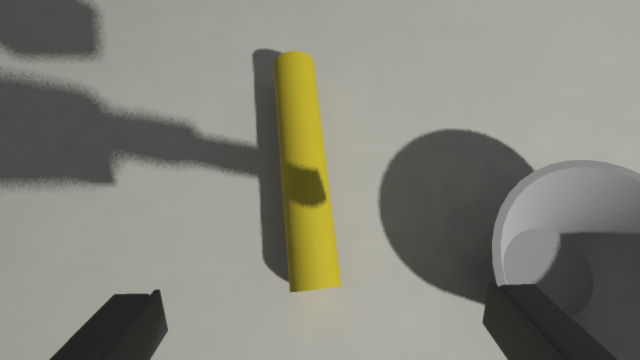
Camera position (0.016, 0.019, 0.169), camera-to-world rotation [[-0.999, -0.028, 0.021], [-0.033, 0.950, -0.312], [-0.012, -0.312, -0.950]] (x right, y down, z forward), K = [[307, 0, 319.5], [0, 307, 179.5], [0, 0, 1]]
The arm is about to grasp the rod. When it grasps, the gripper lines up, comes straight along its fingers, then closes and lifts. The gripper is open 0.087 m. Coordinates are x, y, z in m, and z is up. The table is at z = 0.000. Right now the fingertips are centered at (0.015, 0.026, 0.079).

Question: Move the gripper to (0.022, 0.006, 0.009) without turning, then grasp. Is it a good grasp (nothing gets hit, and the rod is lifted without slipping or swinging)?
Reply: Yes
